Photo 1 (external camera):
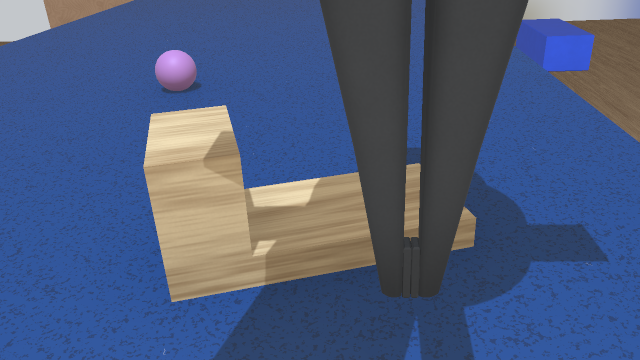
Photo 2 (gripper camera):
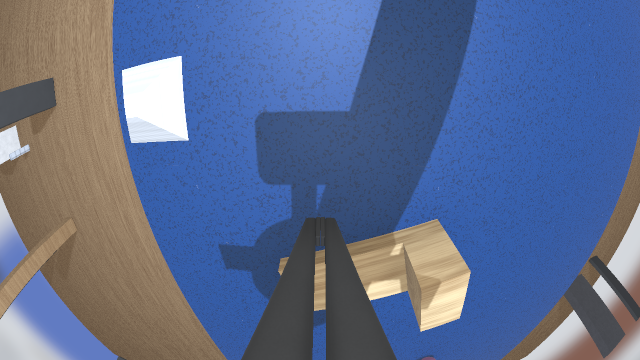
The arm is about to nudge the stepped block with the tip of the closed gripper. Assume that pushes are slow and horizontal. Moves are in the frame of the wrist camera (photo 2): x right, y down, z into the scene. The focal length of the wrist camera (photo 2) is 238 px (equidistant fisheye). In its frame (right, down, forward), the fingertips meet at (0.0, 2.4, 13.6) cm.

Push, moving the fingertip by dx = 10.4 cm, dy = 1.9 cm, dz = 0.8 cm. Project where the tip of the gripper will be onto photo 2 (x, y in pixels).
(465, 239)

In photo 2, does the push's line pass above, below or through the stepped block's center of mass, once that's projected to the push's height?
Above it

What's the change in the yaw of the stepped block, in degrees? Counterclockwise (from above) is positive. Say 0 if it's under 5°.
-20
